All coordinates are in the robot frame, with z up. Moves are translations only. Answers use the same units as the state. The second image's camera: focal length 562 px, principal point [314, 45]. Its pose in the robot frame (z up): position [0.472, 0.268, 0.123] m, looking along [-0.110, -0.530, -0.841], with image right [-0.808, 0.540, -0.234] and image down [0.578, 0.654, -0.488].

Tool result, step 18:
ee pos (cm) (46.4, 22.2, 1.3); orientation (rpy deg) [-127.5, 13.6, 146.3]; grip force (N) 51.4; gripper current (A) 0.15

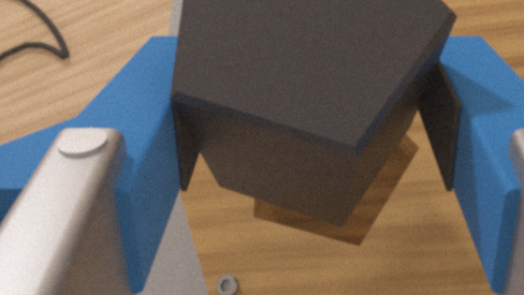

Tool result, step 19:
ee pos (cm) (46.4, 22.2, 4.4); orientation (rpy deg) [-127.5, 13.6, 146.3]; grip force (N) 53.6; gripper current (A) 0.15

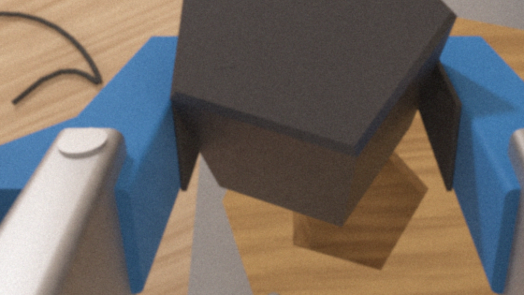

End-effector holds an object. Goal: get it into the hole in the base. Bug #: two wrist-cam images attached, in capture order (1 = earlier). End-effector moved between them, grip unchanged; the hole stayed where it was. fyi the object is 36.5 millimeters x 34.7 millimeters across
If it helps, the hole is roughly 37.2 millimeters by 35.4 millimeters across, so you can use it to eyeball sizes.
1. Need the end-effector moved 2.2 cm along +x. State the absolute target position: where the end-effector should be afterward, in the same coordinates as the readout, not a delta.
(48.6, 22.2, 4.4)

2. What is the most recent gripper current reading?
0.15 A
